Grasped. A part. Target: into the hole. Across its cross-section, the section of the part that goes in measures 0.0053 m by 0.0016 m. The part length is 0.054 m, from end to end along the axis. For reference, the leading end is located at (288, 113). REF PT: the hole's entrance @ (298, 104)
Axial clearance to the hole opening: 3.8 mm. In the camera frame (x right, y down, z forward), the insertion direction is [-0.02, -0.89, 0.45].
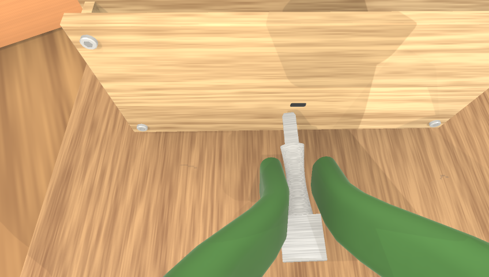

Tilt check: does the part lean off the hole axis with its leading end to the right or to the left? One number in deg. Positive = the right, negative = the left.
0
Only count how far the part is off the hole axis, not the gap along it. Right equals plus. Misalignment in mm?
-4.1 mm
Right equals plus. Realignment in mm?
4.1 mm
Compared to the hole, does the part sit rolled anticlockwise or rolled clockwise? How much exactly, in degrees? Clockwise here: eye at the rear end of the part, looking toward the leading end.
Unclear from this view: somewhere between 12 deg clockwise and 22 deg anticlockwise. I'd look again from closer, or from another side.
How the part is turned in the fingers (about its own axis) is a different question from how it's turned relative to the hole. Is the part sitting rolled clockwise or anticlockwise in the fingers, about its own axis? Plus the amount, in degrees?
Unclear from this view: probably between 9 deg clockwise and 25 deg anticlockwise. I'd look again from closer, or from another side.
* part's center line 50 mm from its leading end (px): (303, 247)
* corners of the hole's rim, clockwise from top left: (291, 103), (306, 103), (304, 106), (290, 106)
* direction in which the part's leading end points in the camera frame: [-0.02, -0.89, 0.45]
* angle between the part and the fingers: 40 deg
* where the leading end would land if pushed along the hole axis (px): (287, 105)
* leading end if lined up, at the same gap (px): (299, 112)
